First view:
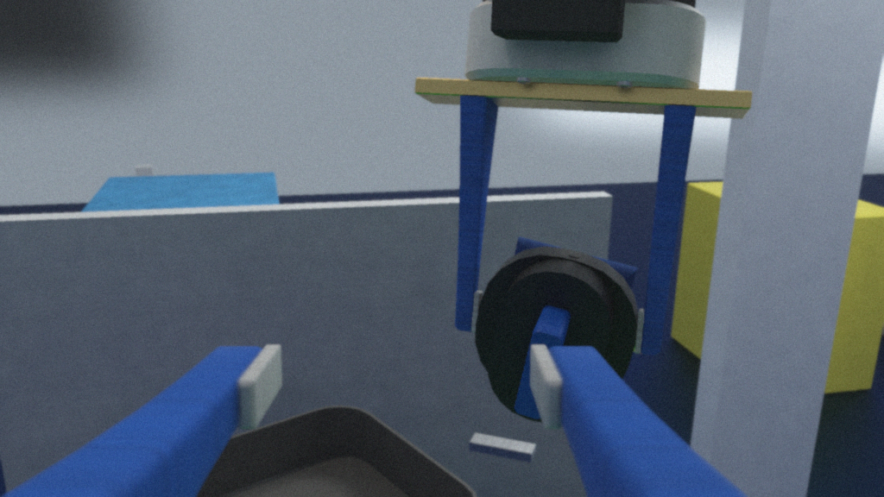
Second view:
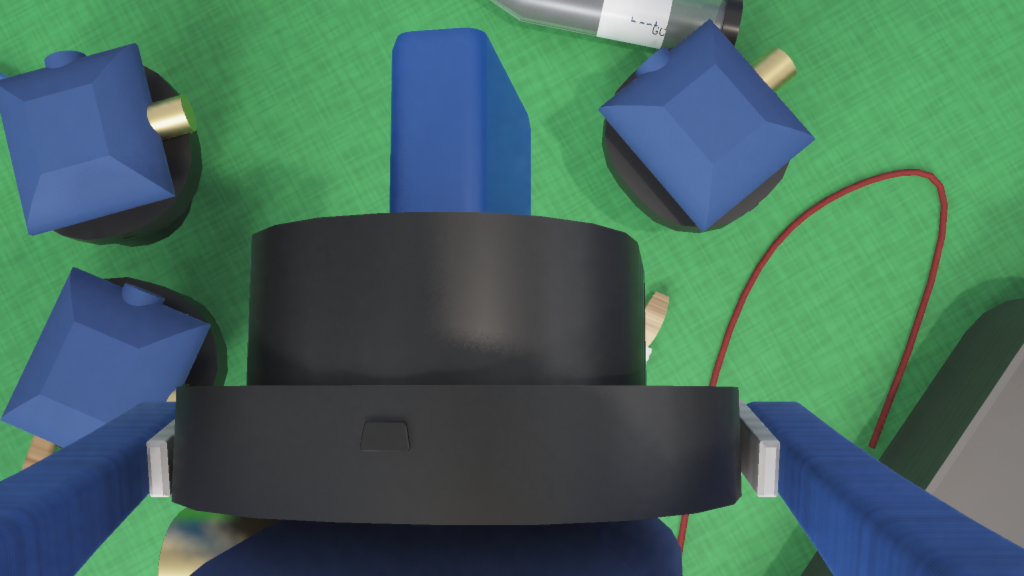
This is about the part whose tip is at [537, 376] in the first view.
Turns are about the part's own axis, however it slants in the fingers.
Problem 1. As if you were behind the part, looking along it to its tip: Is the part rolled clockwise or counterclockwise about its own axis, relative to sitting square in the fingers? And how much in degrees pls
10° counterclockwise
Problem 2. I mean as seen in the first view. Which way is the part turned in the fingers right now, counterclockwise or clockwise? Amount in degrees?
10° clockwise
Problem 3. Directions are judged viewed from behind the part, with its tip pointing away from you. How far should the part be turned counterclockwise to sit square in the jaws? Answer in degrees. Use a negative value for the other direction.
-10
